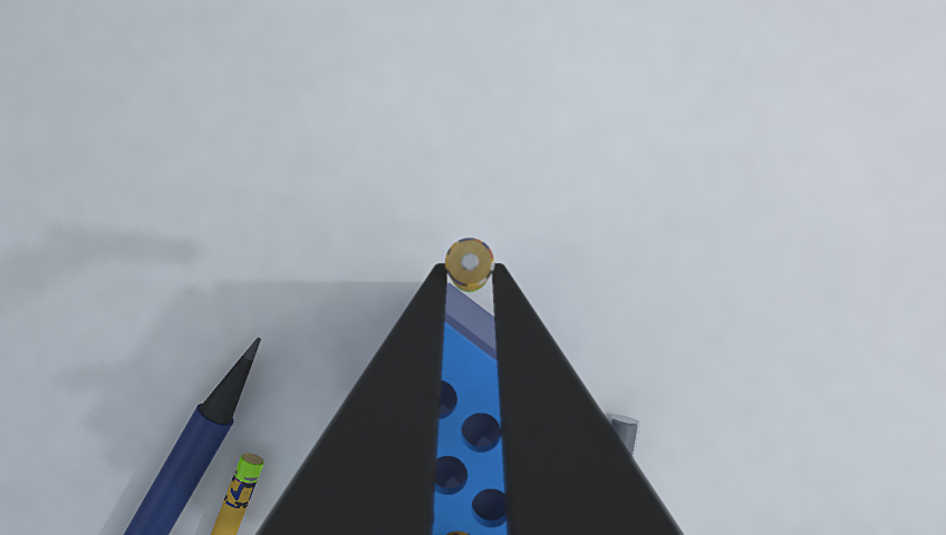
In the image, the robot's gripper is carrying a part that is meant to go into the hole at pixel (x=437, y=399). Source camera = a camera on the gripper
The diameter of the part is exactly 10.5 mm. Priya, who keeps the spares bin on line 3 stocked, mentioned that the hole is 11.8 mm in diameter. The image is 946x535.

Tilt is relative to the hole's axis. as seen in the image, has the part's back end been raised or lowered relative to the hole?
it's been raised.

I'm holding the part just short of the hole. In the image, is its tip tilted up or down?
Down

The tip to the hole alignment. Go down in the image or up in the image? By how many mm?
Down, 37 mm

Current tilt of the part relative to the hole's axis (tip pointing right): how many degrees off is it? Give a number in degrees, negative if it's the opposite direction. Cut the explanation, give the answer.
-0.9
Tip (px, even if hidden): [469, 273]
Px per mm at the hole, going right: 3.4
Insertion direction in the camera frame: [0.02, -0.05, 1.00]
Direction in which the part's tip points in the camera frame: [0.00, 0.07, 1.00]
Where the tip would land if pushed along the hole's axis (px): [470, 272]
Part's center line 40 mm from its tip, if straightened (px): [466, 285]
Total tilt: 7.0°
